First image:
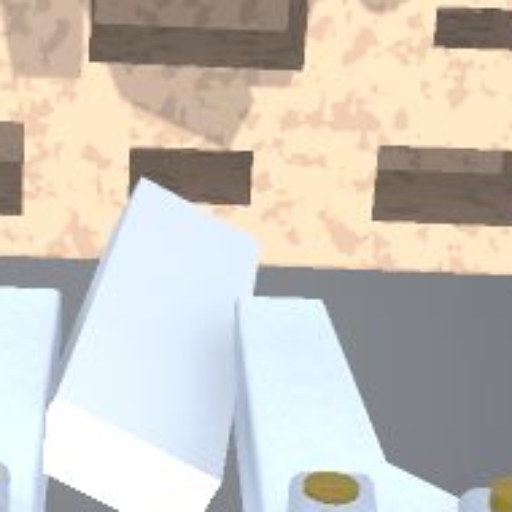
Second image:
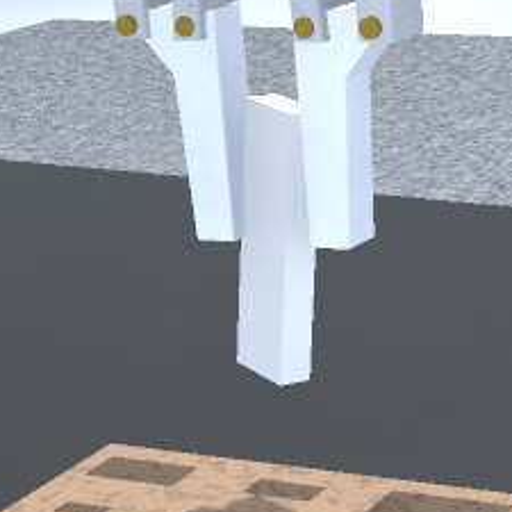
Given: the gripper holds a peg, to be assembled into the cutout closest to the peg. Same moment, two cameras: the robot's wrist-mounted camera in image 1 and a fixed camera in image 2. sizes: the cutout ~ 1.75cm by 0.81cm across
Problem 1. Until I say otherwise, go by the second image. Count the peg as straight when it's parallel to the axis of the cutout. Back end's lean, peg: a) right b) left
a
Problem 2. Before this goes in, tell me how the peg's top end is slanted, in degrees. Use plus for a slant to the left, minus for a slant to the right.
-8°
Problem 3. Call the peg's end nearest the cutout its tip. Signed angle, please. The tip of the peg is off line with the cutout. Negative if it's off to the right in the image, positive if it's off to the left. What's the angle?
8°
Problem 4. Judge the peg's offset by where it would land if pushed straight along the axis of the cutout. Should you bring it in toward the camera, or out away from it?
Out away from it
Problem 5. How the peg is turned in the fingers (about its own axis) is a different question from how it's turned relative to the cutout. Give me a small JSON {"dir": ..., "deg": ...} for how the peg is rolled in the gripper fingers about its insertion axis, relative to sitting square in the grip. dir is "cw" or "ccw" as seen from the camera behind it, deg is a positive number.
{"dir": "cw", "deg": 25}
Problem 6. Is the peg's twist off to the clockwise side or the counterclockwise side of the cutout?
clockwise
